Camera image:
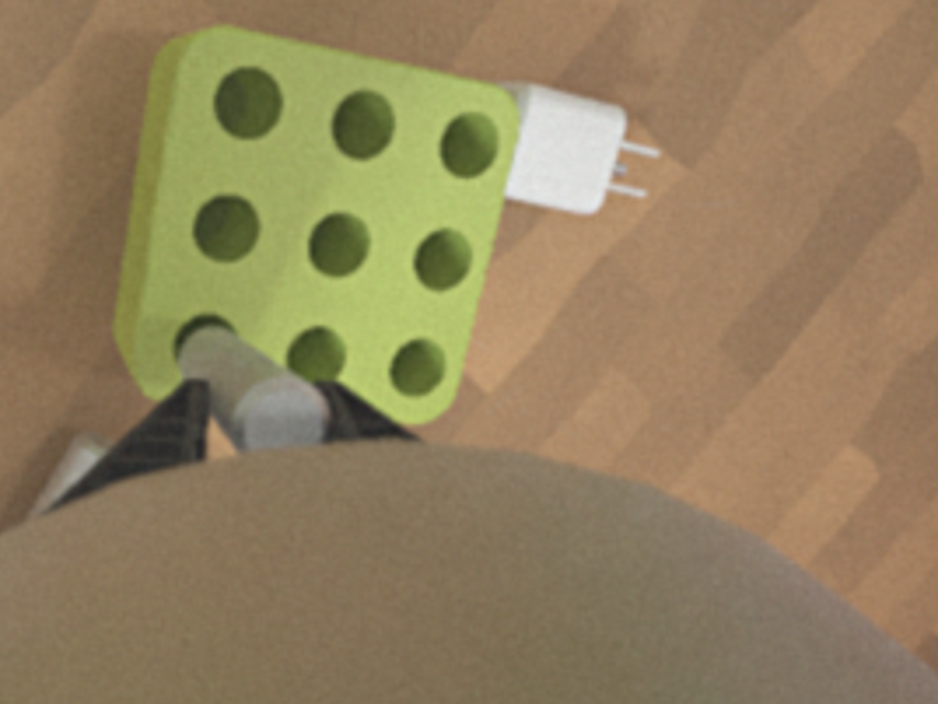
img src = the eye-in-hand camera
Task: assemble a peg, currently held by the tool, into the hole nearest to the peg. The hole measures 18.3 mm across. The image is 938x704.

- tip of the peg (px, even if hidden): (212,360)
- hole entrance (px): (206,346)
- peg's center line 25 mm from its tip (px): (228,376)
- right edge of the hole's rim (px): (239,343)

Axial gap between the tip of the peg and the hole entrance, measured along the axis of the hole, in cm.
Hard to tell at this size: probably 0.00 to 1.50 cm. A closer look would help.
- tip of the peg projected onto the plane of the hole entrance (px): (206,353)
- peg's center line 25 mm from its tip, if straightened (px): (237,391)

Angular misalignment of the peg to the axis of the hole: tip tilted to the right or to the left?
right

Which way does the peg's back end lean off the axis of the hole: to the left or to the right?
left

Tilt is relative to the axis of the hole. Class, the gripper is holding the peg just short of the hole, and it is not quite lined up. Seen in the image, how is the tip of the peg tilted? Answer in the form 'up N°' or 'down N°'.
down 8°
